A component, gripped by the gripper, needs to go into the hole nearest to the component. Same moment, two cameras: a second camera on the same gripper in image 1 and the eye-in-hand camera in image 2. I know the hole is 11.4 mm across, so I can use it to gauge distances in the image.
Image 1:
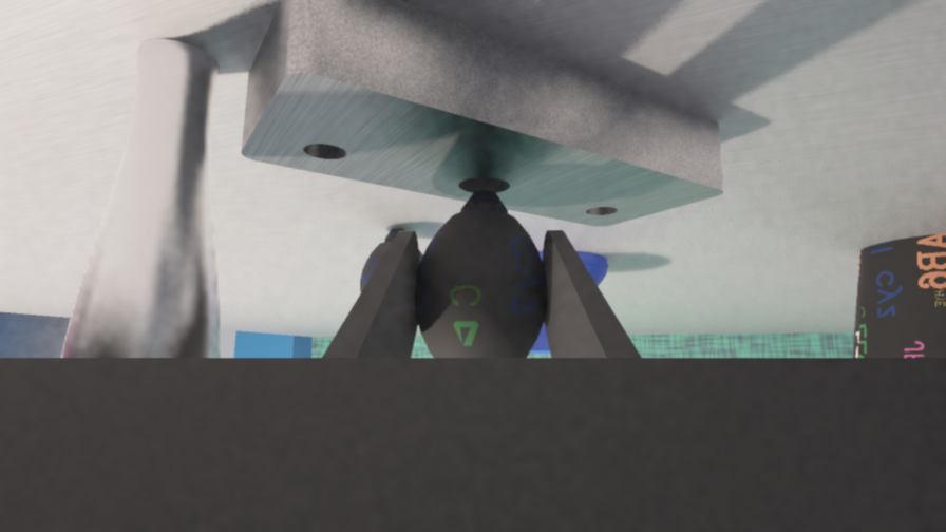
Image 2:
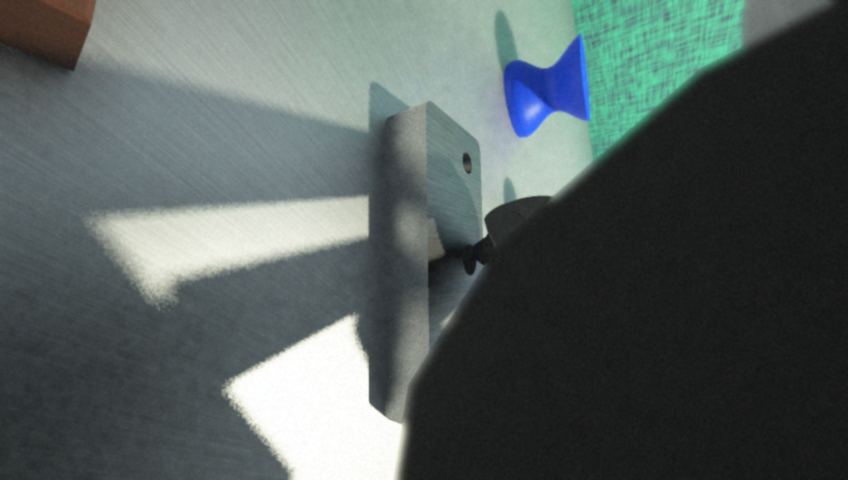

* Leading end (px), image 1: [484, 195]
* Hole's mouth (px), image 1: [484, 186]
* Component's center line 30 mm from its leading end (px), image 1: [479, 324]
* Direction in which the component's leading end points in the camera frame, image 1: [0.04, -0.96, 0.28]
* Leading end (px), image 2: [476, 251]
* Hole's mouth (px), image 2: [470, 259]
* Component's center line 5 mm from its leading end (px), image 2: [488, 251]
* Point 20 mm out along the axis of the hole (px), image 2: [527, 258]
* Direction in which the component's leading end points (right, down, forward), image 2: [-0.78, -0.01, 0.63]
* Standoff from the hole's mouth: 0.5 mm
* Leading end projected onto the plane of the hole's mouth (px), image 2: [475, 251]
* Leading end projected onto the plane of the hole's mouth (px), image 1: [485, 193]

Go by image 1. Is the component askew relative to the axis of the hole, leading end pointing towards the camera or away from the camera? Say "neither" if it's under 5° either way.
Away

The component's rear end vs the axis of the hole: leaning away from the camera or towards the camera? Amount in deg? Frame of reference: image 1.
Towards, 6.1°

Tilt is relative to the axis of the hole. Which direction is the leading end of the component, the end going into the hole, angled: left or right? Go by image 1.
right

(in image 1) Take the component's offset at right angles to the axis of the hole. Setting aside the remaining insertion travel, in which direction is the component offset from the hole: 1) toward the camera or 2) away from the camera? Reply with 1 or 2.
2

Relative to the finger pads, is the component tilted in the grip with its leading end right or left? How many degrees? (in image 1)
Right, 2.4°
